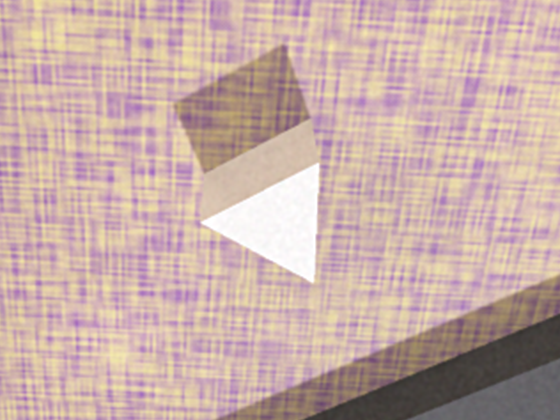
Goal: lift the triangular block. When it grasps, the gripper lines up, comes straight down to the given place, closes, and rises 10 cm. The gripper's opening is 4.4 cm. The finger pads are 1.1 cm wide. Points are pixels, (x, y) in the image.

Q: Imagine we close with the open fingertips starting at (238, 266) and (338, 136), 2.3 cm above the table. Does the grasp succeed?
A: Yes.
